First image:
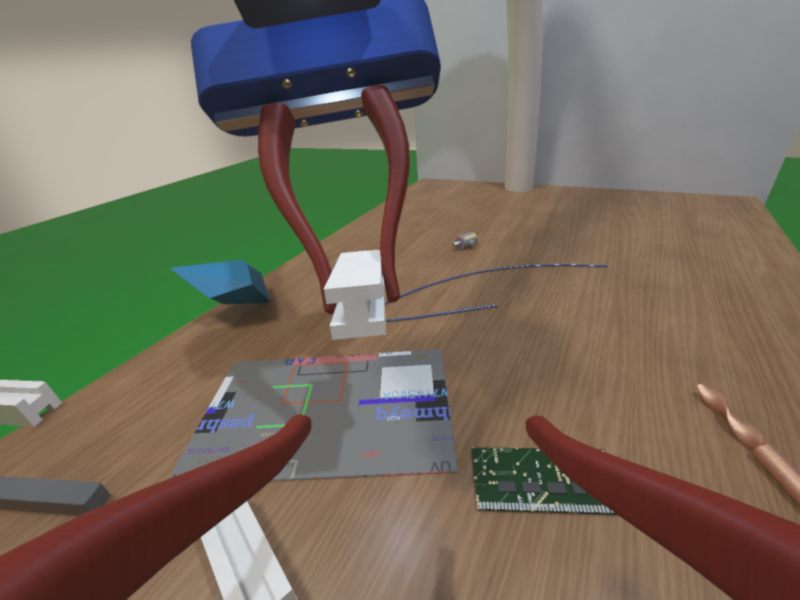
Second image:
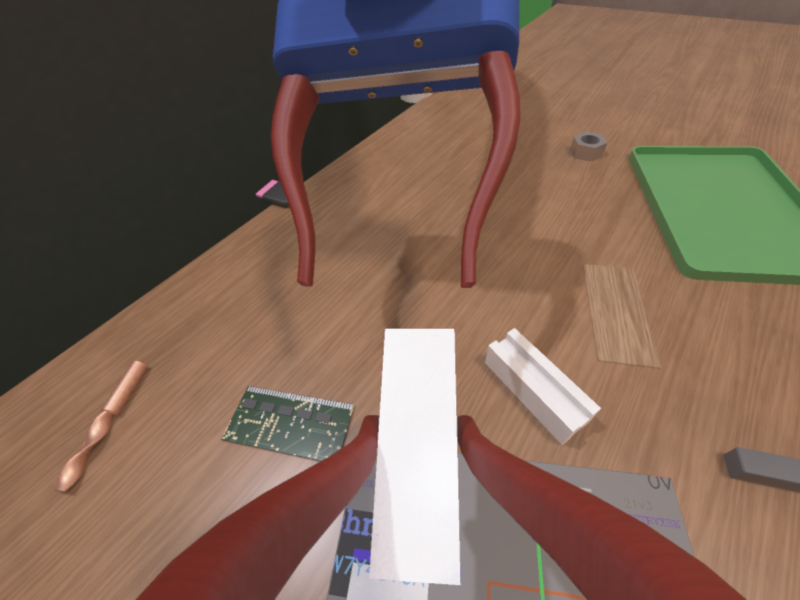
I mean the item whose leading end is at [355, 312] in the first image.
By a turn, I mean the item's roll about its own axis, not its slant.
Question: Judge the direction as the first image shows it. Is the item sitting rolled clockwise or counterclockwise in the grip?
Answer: clockwise
